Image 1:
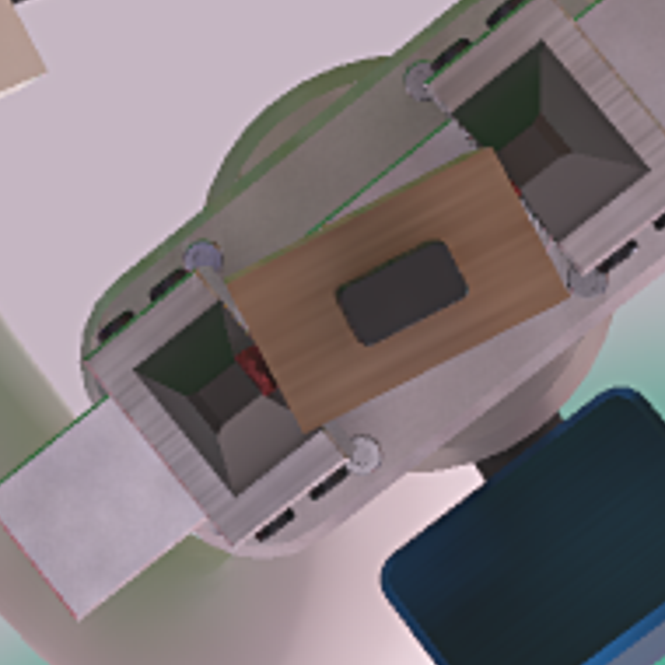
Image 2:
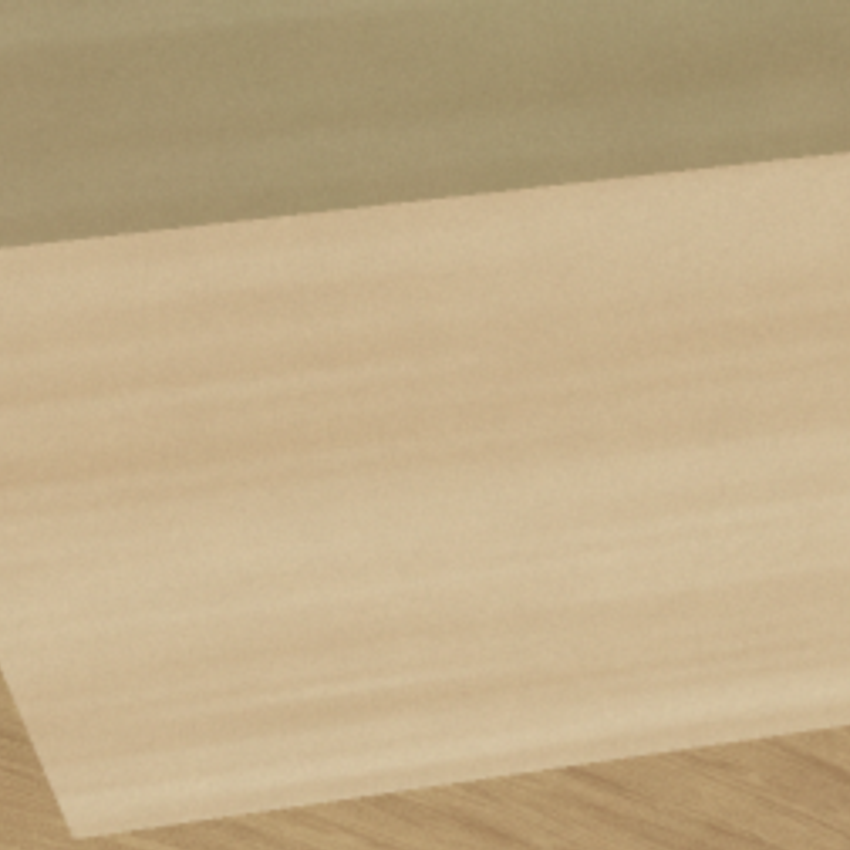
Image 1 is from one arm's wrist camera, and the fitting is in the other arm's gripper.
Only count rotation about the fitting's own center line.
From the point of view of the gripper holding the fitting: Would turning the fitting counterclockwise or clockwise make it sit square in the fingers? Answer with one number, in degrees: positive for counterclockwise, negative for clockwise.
-12
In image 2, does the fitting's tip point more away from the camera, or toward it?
away
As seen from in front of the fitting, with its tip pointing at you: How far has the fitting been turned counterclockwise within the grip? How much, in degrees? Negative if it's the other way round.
-12
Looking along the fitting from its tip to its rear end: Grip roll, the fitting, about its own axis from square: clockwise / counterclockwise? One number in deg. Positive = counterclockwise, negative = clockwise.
-12
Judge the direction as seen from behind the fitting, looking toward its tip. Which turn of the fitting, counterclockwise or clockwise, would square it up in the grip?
clockwise
